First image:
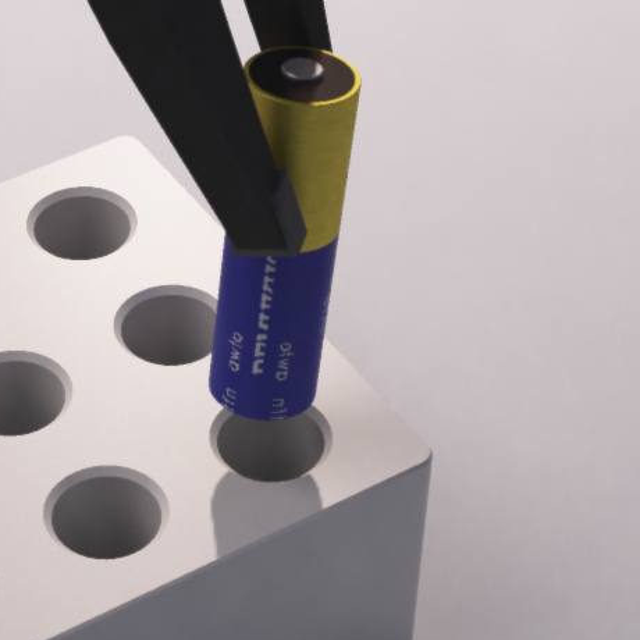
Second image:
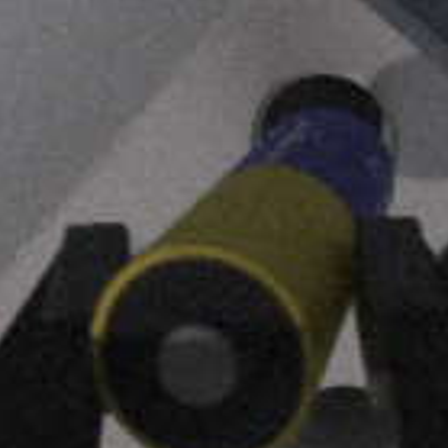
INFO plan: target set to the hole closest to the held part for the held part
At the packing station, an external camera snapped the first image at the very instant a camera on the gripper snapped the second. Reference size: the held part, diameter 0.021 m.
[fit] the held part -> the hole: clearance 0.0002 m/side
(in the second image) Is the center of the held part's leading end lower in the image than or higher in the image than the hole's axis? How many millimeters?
lower, 2.1 mm
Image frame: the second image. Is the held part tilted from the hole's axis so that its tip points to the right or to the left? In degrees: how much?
right, 9°
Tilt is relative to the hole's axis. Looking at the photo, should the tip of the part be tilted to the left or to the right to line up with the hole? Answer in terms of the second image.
To the left.
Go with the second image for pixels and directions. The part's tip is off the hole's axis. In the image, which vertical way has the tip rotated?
Down
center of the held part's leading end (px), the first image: x=261, y=388
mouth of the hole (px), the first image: x=270, y=436
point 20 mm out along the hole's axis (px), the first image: x=273, y=365
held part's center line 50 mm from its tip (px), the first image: x=289, y=170
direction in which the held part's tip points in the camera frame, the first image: [-0.05, 0.79, 0.60]
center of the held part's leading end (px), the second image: x=325, y=175
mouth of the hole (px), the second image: x=324, y=140
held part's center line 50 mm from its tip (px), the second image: x=251, y=285
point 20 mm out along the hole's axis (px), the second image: x=324, y=173
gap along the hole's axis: 13.3 mm
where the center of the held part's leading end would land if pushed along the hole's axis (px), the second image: x=325, y=152
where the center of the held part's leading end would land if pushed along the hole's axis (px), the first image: x=260, y=435
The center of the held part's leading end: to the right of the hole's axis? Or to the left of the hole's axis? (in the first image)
left
